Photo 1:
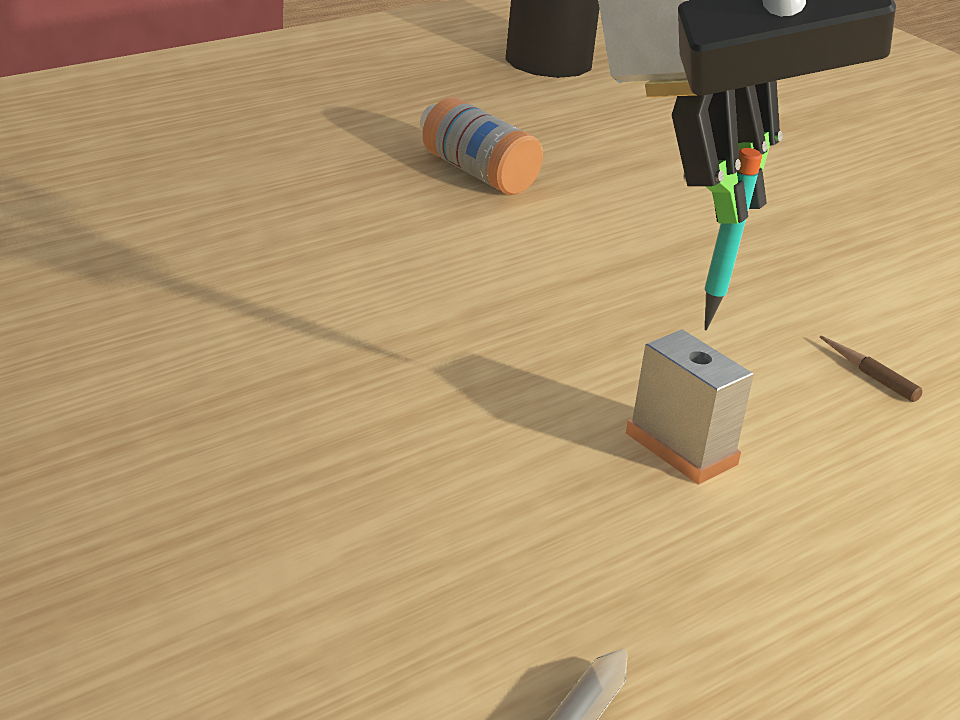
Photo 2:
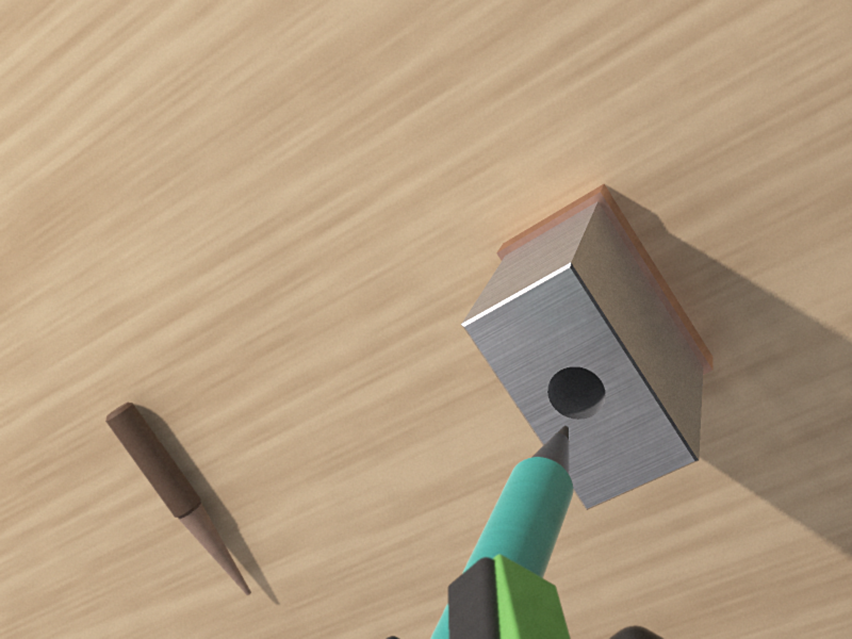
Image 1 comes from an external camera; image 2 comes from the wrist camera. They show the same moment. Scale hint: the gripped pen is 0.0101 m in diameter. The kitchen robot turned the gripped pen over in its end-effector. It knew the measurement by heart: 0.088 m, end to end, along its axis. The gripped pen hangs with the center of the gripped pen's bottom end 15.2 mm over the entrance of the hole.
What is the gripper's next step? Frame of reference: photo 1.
Tilt the gripped pen's rear end 3° left, pivoting on its leading end. Then slide it straight in.
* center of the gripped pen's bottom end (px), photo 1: [705, 330]
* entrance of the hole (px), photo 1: [700, 357]
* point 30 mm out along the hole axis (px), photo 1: [711, 301]
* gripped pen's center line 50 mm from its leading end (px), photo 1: [730, 232]
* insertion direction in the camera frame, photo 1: [-0.08, 0.84, 0.54]
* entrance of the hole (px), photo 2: [576, 393]
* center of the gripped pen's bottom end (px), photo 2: [565, 428]
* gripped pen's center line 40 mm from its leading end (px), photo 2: [513, 552]
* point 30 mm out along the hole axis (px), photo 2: [552, 471]
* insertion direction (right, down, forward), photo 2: [0.26, -0.36, 0.90]
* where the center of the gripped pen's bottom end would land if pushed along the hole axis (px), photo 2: [577, 391]
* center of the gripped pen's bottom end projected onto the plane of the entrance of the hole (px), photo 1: [700, 358]
